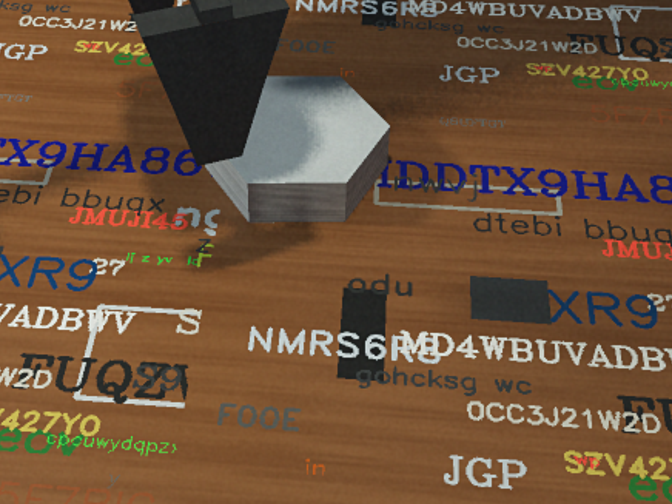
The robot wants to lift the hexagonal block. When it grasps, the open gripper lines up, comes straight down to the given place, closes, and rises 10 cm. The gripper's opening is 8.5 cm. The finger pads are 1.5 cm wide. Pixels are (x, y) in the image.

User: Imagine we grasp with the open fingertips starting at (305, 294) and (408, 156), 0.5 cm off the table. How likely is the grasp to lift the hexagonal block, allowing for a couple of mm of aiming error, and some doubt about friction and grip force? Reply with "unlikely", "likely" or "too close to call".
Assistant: unlikely
